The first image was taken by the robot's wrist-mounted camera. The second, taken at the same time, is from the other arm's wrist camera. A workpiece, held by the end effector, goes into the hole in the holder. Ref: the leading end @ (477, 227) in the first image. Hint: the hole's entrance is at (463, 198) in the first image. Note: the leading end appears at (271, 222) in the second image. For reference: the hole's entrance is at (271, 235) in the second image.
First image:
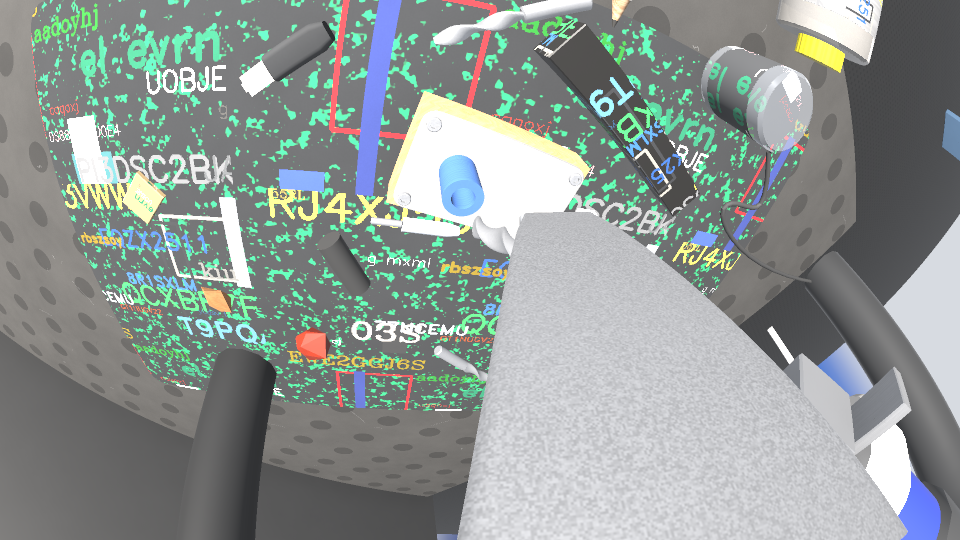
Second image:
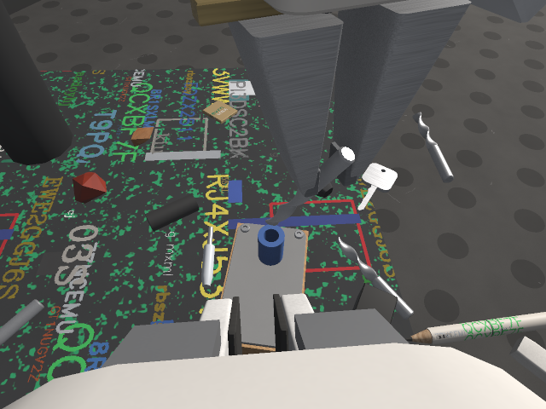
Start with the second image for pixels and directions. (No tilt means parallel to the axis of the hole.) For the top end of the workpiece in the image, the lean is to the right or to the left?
right
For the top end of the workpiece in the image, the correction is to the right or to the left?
left
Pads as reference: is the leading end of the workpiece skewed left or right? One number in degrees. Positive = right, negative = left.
-21
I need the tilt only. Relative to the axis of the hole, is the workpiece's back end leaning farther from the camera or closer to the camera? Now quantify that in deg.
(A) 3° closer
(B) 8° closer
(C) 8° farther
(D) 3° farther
B
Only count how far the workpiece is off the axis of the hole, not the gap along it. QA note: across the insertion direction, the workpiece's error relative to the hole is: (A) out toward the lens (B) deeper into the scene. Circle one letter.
A
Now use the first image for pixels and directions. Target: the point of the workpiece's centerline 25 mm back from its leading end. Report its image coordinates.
(507, 242)
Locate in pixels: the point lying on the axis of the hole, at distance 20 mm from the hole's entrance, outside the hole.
(469, 226)
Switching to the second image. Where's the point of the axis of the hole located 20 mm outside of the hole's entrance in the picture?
(271, 217)
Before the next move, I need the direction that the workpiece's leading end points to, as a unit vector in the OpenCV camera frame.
[-0.45, 0.44, 0.78]
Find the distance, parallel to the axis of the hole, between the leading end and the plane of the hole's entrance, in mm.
19.1 mm
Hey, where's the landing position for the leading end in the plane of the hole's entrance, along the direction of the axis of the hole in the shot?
(271, 239)
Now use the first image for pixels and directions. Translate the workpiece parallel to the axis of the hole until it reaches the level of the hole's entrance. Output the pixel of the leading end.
(470, 200)
